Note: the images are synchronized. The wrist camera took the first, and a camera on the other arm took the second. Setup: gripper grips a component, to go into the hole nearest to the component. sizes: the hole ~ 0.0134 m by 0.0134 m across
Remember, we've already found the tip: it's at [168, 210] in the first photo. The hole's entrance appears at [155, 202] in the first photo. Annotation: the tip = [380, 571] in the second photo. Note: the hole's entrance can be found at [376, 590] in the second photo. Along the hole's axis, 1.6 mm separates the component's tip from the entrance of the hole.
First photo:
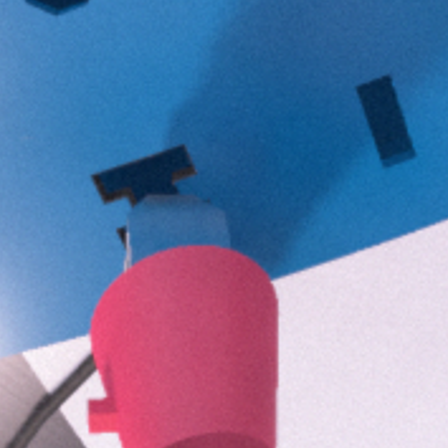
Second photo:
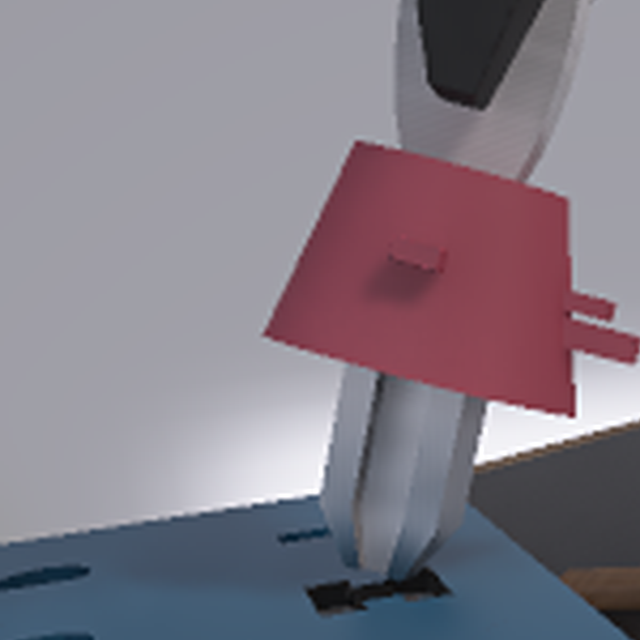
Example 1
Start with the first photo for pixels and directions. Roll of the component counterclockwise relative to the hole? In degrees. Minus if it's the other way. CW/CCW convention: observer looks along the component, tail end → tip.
-24.9

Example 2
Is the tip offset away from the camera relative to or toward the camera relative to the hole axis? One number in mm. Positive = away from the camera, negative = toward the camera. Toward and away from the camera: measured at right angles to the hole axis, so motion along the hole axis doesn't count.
0.1

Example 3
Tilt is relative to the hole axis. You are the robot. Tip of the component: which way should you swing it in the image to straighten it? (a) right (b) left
a

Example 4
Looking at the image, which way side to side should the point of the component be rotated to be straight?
Right

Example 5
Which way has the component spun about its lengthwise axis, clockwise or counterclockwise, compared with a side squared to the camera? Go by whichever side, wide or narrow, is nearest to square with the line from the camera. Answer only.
Clockwise

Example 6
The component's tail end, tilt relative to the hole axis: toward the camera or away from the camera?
Away

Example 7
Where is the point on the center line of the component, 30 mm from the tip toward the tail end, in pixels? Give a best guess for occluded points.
[193, 398]

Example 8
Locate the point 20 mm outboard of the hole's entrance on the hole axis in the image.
[145, 279]

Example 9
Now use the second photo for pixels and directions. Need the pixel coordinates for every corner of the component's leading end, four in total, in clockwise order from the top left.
[344, 566], [360, 560], [415, 575], [401, 581]

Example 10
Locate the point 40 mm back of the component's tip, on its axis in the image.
[461, 177]

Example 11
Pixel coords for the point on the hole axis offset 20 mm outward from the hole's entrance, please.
[343, 397]

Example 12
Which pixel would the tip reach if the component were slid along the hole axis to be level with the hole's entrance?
[383, 586]

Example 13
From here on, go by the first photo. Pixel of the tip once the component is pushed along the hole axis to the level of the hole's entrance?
[168, 204]
